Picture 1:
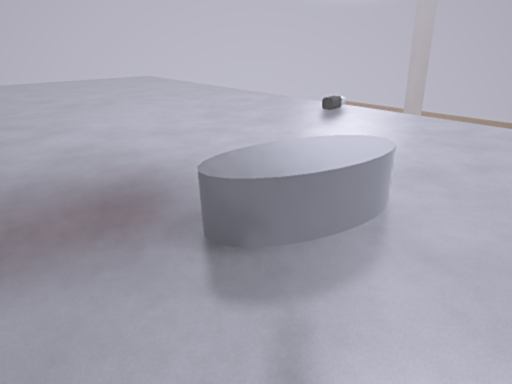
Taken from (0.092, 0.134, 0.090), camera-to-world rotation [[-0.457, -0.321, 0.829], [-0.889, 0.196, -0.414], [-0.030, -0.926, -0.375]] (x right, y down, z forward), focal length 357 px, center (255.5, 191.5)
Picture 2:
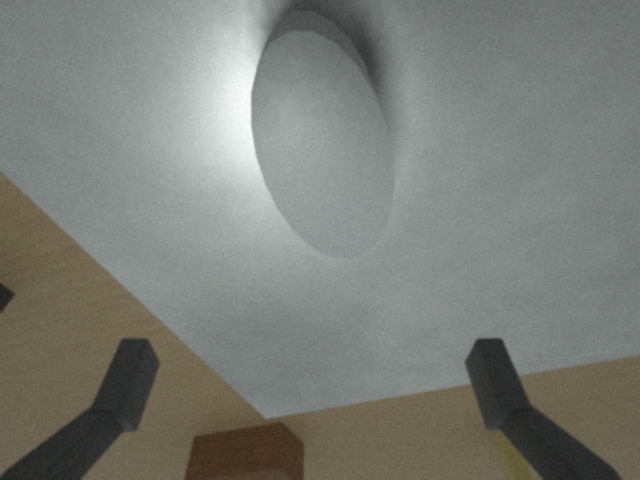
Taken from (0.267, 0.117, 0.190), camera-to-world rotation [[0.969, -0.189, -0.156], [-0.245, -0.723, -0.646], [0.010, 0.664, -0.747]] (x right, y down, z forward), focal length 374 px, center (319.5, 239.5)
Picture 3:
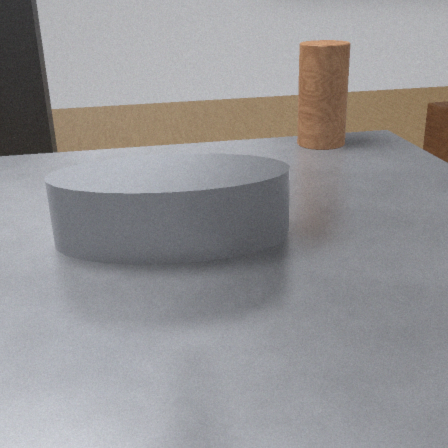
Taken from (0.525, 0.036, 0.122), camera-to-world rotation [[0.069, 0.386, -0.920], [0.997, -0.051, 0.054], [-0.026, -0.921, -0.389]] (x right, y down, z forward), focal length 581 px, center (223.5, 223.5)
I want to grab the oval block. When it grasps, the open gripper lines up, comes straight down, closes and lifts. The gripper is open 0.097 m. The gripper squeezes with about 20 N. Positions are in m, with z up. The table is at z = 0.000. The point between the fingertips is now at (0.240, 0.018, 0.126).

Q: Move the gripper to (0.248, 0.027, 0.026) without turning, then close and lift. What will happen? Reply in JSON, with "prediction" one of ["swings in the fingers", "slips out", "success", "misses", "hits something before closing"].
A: {"prediction": "success"}

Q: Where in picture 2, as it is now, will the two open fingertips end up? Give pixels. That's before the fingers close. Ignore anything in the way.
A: (224, 157) and (423, 159)
